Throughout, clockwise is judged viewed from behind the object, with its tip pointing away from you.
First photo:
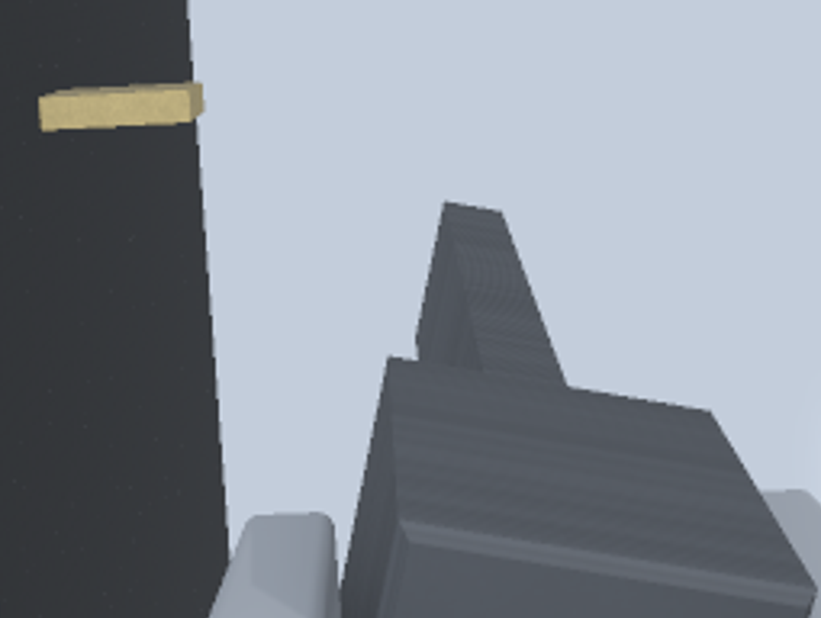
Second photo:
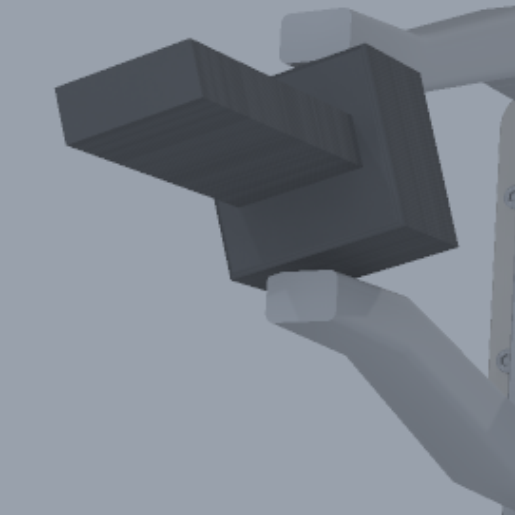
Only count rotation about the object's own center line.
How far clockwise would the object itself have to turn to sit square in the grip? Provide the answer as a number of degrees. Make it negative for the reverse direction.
-15
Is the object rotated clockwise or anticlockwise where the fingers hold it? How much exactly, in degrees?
15 degrees clockwise
